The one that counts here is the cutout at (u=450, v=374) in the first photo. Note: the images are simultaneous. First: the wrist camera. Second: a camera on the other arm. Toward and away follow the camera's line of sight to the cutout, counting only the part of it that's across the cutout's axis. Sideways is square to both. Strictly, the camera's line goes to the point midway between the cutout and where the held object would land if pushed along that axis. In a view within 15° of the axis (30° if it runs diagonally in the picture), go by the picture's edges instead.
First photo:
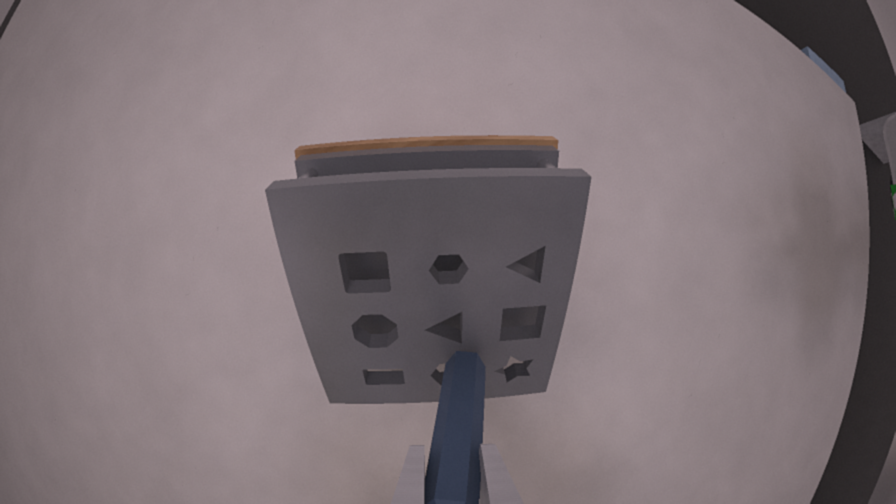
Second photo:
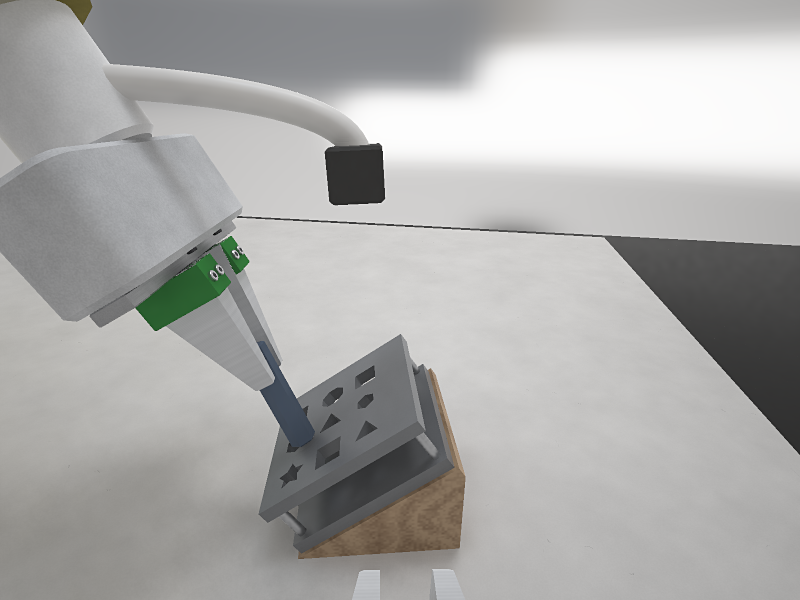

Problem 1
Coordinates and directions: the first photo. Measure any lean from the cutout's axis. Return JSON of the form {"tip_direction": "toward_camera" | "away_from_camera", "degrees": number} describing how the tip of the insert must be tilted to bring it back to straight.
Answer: {"tip_direction": "toward_camera", "degrees": 9}

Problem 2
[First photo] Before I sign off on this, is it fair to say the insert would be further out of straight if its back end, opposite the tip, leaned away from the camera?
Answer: No

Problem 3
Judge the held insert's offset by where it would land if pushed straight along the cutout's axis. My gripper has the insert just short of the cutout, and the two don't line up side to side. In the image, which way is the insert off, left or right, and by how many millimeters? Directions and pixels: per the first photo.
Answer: Right, 6.3 mm

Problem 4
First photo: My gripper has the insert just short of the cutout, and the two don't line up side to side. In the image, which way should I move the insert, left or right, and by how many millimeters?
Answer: Left, 6.3 mm

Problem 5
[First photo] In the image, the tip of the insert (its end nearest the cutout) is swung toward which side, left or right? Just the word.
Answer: right

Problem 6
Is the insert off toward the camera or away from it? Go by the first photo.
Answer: toward
